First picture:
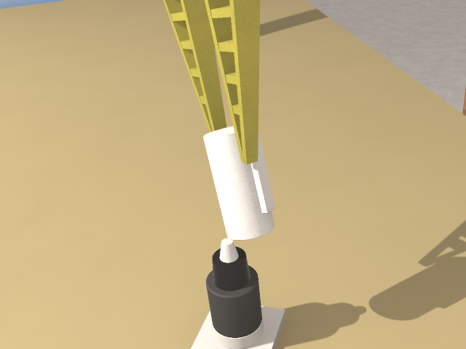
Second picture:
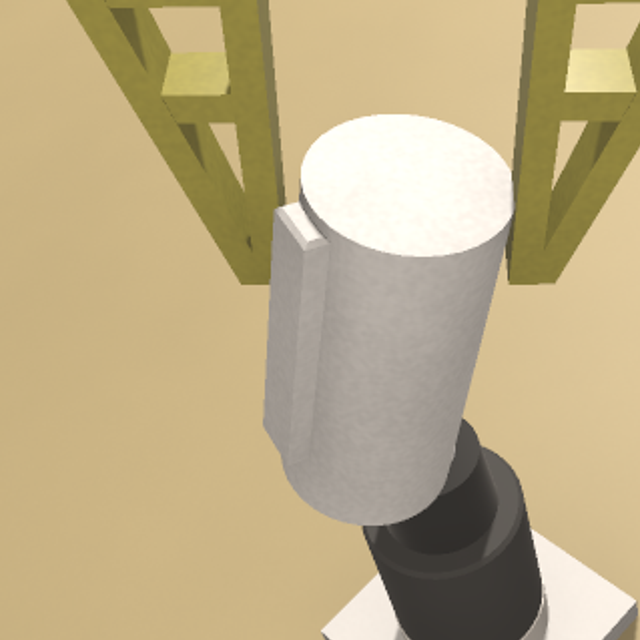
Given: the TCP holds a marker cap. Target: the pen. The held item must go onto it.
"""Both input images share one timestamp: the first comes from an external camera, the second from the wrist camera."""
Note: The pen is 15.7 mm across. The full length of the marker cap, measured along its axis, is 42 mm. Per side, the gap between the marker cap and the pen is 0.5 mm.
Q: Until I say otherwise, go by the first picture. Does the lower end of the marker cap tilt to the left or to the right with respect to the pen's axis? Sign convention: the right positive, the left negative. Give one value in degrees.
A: 7

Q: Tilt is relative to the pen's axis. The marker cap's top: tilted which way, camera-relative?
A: Away from the camera.

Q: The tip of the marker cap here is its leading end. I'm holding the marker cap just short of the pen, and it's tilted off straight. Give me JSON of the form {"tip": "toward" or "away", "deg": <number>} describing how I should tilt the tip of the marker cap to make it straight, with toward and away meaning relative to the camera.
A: {"tip": "away", "deg": 17}

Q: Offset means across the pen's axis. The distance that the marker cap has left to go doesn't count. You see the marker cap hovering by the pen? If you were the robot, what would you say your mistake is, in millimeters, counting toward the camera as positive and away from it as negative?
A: +1.0 mm

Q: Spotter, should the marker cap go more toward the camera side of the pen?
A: No

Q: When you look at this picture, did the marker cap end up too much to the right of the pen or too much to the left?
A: right
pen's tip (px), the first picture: [227, 241]
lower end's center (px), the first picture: [251, 230]
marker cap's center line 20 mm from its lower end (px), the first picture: [240, 183]
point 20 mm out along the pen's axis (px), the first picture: [221, 200]
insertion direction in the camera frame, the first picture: [0.10, 0.87, 0.48]
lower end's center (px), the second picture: [365, 455]
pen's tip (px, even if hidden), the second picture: [413, 415]
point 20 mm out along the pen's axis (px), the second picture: [379, 304]
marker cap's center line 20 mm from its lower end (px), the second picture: [383, 340]
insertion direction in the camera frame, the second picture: [0.22, 0.67, 0.71]
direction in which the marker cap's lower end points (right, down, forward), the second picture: [-0.09, 0.67, 0.73]
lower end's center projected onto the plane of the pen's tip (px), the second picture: [373, 478]
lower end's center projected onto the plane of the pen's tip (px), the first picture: [251, 240]

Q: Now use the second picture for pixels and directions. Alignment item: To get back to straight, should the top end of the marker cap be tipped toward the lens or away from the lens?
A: The top end should be tipped 5° away from the lens.

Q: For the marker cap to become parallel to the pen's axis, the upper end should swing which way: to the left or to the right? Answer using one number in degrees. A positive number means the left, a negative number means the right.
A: 17

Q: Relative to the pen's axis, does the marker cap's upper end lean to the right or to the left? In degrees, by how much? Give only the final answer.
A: 17 degrees right
